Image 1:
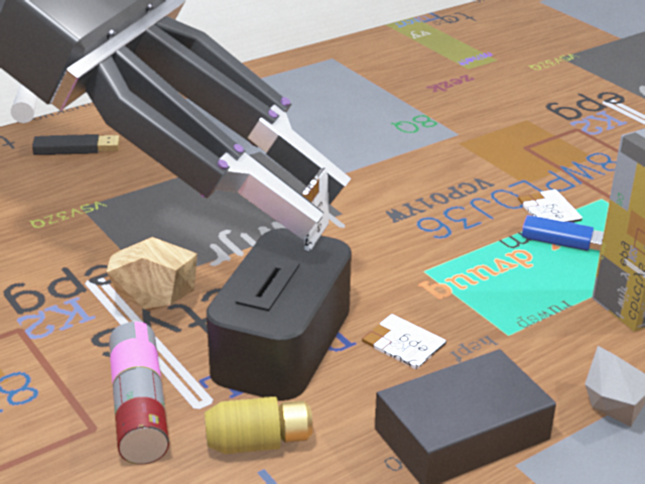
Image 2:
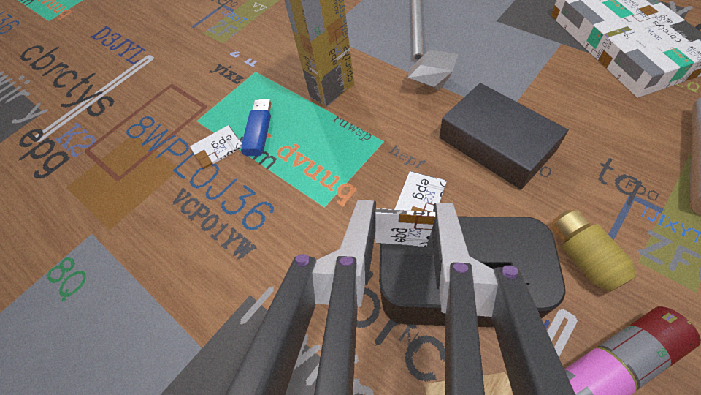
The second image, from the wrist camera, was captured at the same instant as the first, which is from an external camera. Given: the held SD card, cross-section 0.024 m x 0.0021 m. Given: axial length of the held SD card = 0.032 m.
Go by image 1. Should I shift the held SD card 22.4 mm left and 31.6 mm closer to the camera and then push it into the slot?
No. Tilt the held SD card's top 2° right and 2° farther from the camera, pivoting on its leading end. Roll it 2° counterclockwise, as seen from its top. Then make that move, and slide it straight in.
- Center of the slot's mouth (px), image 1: [268, 281]
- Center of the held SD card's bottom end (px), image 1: [317, 237]
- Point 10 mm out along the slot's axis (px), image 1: [268, 262]
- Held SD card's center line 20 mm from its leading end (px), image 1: [315, 202]
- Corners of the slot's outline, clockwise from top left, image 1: [275, 266], [281, 267], [260, 297], [255, 295]
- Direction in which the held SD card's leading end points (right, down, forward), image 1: [0.03, 0.81, 0.58]
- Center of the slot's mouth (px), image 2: [483, 265]
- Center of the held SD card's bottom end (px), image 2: [400, 242]
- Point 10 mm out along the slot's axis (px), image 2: [488, 257]
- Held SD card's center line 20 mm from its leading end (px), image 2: [403, 224]
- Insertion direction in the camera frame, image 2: [0.10, 0.51, 0.85]
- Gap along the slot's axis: 2.7 mm
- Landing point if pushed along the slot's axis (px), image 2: [400, 245]
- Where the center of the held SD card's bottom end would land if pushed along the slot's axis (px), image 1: [317, 242]
